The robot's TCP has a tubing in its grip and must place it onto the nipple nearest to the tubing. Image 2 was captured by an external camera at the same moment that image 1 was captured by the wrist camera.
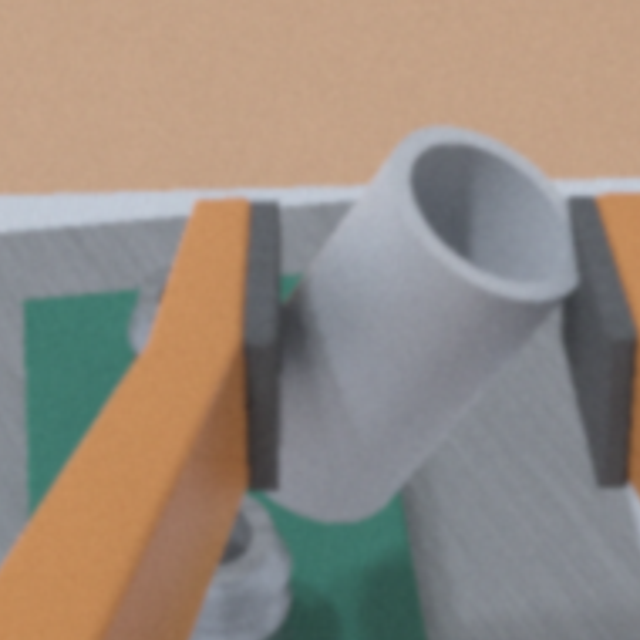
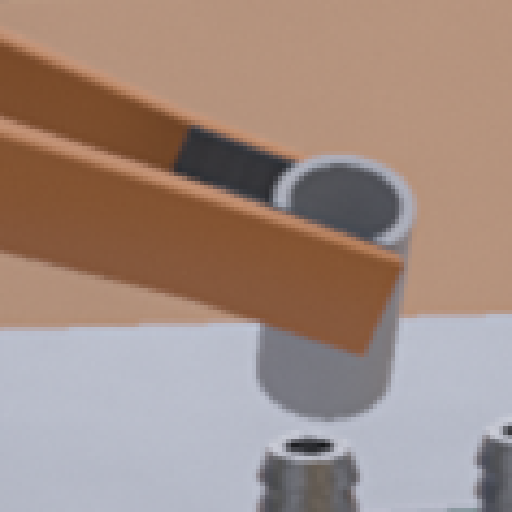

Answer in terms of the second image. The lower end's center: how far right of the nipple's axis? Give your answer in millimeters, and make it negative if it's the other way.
+1.5

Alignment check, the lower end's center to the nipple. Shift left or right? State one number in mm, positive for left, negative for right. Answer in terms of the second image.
+1.5

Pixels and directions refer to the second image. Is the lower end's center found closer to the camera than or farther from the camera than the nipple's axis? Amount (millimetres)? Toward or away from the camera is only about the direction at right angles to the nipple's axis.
closer, 8.0 mm

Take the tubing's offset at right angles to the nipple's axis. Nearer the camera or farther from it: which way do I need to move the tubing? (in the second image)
Farther from it.

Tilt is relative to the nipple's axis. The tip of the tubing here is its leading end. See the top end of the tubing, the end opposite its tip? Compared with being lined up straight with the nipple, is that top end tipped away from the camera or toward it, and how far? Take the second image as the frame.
Toward the camera, 27.1 degrees.

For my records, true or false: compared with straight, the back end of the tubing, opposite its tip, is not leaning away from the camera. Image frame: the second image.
True

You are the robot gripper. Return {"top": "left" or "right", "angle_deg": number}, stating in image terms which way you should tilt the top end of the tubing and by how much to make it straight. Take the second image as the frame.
{"top": "left", "angle_deg": 4.2}

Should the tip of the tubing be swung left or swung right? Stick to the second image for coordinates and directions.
It should be swung right.

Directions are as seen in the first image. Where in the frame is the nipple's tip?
(216,535)

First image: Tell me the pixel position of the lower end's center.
(308,439)

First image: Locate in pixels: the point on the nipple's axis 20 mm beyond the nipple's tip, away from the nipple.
(204,388)

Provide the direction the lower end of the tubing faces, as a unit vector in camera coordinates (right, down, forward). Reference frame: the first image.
[-0.44, 0.61, 0.65]

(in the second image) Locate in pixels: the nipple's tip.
(309,446)

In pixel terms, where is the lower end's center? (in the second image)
(323,372)

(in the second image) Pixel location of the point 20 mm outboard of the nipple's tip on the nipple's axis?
(312,295)

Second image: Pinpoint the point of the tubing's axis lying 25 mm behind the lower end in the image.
(341,229)

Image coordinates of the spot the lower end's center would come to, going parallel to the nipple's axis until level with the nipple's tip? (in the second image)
(321,469)

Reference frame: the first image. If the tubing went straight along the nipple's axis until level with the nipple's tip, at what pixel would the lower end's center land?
(310,530)
